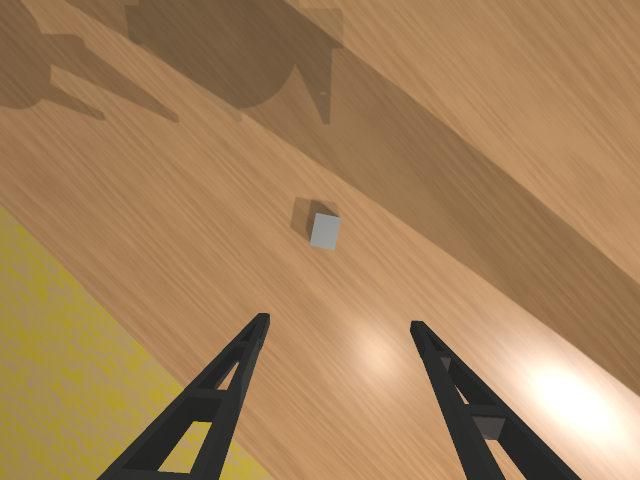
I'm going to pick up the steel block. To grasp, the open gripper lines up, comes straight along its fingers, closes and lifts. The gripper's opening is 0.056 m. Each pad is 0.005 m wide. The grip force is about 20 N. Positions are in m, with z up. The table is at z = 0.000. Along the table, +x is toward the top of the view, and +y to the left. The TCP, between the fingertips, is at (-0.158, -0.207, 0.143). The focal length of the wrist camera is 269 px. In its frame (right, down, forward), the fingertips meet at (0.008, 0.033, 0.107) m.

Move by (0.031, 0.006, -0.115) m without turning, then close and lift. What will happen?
The fingers miss it, and close on air.

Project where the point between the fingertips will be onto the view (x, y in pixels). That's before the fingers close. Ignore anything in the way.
(327, 228)

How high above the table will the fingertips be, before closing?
0.029 m

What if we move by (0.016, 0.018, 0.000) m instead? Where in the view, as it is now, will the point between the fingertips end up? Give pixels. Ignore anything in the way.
(294, 283)

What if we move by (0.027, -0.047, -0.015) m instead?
(445, 249)

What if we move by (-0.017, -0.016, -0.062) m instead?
(361, 309)

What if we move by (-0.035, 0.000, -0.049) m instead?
(336, 346)

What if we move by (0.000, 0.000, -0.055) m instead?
(336, 285)

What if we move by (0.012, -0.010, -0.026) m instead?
(357, 277)
